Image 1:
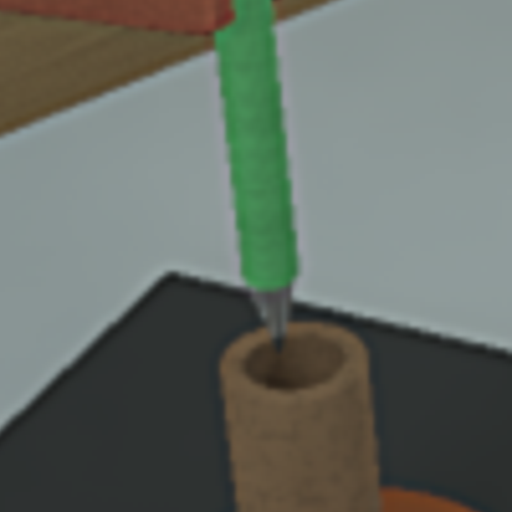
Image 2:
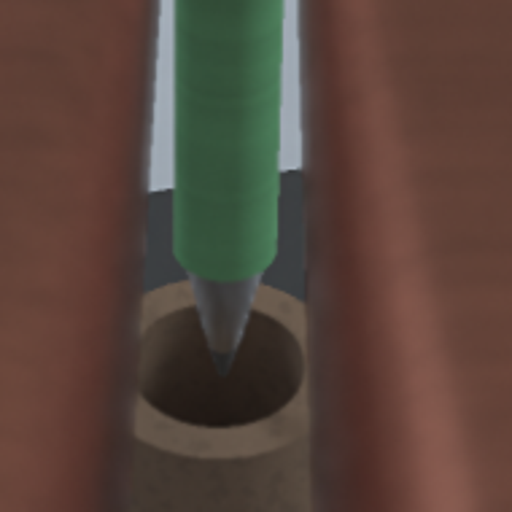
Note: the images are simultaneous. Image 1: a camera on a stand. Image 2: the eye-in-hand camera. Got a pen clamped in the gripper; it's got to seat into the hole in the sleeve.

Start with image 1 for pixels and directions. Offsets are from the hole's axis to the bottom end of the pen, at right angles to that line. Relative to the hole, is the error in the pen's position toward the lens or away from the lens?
Away from the lens
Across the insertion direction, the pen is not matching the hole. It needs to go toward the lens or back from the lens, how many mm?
Toward the lens, 1.5 mm.
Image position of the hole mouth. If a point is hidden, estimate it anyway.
(293, 362)
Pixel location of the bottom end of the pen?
(279, 351)
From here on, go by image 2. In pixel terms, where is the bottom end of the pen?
(222, 372)
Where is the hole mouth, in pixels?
(217, 363)
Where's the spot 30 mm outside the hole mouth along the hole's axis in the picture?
(222, 68)
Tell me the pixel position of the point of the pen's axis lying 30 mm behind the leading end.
(227, 73)
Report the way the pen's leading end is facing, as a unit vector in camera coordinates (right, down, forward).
[-0.01, 0.90, 0.44]
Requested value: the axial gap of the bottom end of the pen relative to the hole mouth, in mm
1.2 mm
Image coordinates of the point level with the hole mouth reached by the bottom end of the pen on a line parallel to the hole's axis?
(222, 383)
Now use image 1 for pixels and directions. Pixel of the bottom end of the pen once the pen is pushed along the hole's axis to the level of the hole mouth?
(280, 357)
